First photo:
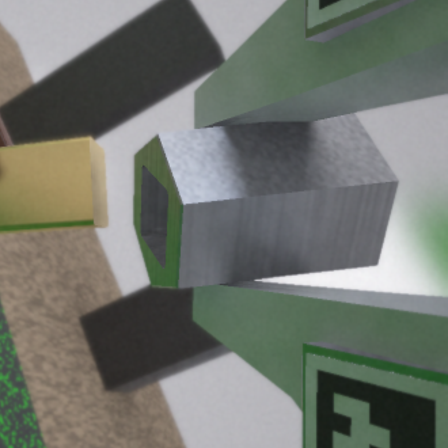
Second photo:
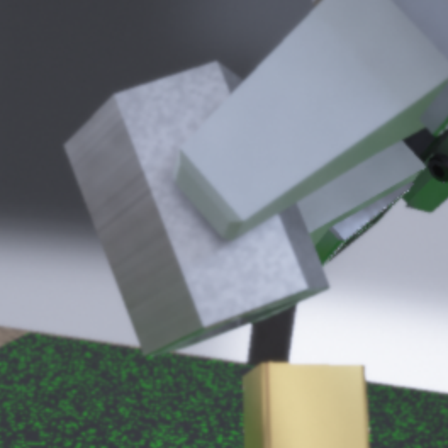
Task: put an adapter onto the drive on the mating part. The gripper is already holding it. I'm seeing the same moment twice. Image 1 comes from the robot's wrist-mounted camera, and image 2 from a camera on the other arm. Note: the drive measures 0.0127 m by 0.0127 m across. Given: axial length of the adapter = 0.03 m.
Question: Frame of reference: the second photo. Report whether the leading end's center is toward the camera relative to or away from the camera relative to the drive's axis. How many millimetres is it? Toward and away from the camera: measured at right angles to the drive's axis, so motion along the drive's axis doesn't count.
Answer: Away, 3.1 mm

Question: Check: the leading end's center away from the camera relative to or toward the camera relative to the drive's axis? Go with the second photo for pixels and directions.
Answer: Away

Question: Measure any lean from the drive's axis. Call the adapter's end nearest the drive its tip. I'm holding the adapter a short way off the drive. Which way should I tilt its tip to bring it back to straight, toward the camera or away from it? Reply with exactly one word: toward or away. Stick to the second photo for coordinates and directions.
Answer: toward

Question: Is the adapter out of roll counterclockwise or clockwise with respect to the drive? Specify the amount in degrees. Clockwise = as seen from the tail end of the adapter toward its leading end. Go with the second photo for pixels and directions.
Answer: Counterclockwise, 29 deg

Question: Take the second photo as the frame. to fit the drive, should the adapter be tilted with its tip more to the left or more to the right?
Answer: left

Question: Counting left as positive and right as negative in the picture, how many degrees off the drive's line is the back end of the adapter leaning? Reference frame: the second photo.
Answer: 20°
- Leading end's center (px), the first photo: (153, 215)
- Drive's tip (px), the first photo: (99, 184)
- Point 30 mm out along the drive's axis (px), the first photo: (323, 164)
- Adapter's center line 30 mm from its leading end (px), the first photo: (337, 195)
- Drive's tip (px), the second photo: (301, 371)
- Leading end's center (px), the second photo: (239, 322)
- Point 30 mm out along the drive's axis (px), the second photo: (293, 146)
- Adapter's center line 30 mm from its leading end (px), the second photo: (158, 115)
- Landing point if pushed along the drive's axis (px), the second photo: (240, 376)
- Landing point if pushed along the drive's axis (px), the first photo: (108, 218)

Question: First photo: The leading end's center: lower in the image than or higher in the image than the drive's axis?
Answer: Lower

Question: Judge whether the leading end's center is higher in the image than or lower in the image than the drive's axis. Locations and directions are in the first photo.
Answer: Lower
